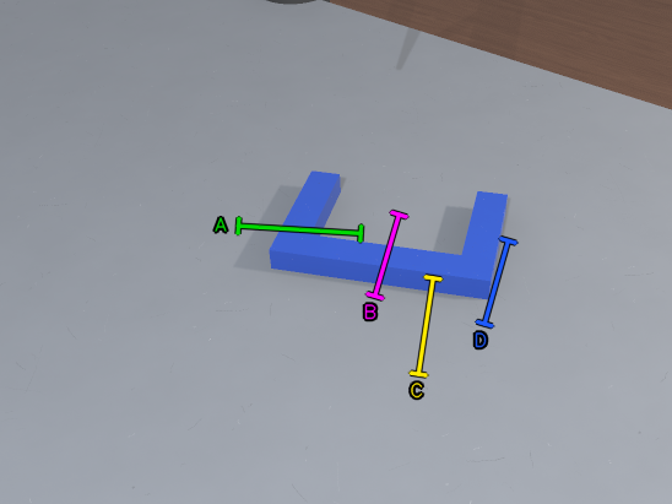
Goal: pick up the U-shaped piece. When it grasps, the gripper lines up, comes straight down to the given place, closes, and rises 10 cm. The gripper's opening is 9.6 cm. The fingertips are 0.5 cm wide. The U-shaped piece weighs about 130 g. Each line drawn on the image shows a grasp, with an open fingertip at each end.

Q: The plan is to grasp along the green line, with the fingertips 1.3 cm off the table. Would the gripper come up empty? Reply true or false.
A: false
